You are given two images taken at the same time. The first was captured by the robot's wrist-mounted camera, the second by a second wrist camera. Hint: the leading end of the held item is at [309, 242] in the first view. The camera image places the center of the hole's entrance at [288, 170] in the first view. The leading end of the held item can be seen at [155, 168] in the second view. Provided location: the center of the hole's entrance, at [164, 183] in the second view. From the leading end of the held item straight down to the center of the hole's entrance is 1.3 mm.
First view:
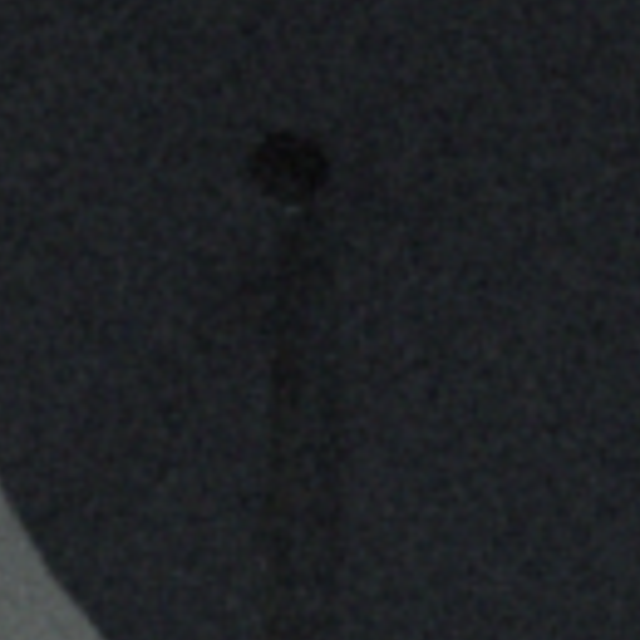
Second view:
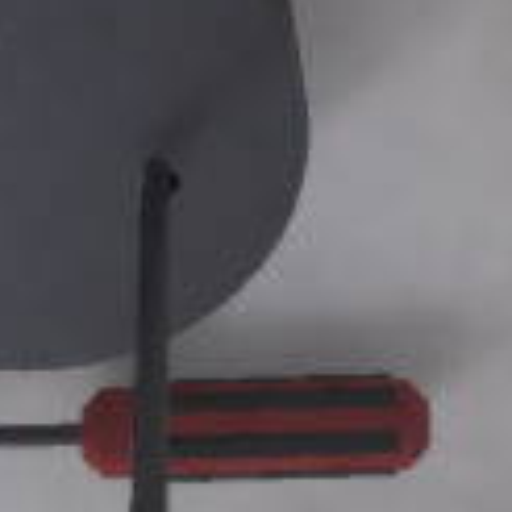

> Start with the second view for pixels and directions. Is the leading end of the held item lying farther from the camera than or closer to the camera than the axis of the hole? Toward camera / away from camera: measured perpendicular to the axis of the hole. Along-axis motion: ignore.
Closer
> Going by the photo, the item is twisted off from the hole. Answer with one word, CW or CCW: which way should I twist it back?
CCW
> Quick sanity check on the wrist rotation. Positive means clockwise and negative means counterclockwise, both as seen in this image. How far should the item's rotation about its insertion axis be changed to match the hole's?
-16°
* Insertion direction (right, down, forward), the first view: [0.03, -0.48, 0.88]
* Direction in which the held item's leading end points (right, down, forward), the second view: [0.01, -0.56, 0.83]
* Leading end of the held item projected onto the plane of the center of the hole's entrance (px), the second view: [155, 161]
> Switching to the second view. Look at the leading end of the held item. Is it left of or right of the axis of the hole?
Left
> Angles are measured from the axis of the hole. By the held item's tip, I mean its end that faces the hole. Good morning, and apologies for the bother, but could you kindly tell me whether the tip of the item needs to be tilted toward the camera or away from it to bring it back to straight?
Toward
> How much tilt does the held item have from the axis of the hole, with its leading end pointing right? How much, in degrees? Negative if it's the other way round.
1
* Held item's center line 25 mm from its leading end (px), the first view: [304, 533]
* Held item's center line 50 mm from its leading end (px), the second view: [150, 439]
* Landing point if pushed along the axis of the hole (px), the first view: [310, 230]
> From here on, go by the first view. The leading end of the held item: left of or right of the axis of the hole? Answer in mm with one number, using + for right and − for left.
1
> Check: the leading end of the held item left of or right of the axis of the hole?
Right
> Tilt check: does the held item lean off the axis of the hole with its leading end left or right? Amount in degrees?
Left, 1 degree
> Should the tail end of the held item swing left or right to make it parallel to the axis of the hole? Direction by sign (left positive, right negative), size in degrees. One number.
1
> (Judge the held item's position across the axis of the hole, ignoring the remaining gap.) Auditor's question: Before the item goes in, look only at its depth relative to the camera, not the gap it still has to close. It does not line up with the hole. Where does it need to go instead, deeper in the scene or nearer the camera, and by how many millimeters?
Nearer the camera, 3 mm
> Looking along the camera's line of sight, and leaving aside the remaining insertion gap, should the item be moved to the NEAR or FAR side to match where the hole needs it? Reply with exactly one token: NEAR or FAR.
NEAR
